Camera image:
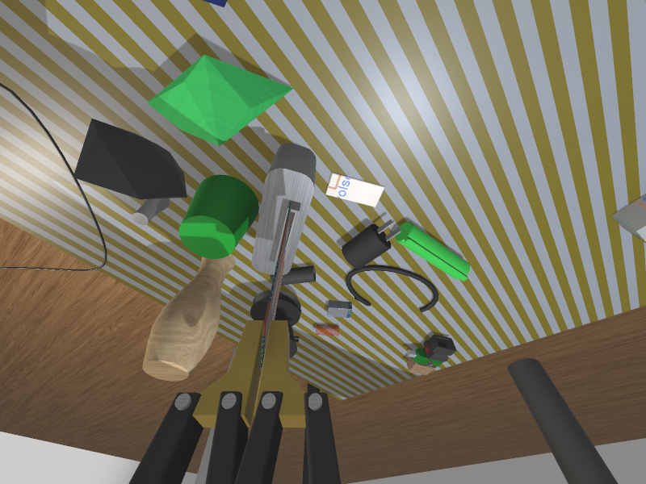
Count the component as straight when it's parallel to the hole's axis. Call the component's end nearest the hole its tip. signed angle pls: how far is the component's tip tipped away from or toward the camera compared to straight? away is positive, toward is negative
+2°

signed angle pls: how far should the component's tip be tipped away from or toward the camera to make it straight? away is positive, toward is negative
-2°

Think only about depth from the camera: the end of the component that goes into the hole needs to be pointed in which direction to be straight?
Toward the camera

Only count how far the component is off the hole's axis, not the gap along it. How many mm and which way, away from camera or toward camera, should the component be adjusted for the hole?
19.0 mm away from the camera.

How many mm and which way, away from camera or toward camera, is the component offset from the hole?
19.0 mm toward the camera.

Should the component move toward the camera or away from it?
away

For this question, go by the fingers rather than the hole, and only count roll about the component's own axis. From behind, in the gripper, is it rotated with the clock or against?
with

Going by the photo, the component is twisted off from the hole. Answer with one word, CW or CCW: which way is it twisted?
CCW

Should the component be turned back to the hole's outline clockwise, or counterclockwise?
clockwise
